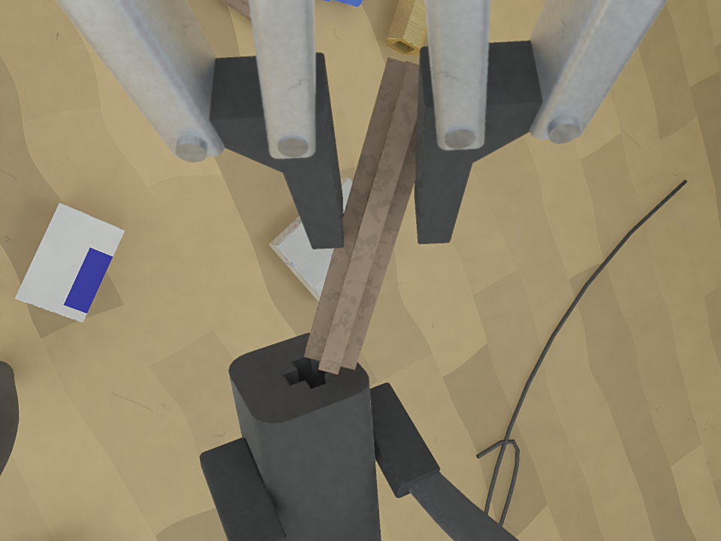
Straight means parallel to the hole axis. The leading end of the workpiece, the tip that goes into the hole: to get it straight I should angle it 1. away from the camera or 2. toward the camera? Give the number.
1

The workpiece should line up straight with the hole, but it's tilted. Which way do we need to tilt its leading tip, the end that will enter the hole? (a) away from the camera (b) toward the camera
a

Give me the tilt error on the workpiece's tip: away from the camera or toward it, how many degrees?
Toward the camera, 4°

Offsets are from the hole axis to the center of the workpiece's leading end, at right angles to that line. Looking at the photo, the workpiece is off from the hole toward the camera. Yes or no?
Yes

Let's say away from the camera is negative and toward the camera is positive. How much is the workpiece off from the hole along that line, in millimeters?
+4.7 mm

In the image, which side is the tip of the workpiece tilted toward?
Left

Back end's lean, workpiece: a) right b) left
a

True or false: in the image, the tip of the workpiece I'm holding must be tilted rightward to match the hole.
True

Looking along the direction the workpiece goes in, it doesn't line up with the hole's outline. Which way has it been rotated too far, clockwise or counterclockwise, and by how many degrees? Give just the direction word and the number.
clockwise 30

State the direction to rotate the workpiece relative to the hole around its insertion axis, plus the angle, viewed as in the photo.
counterclockwise, 30°

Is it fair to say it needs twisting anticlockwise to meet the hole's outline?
Yes

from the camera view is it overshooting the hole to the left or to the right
to the right
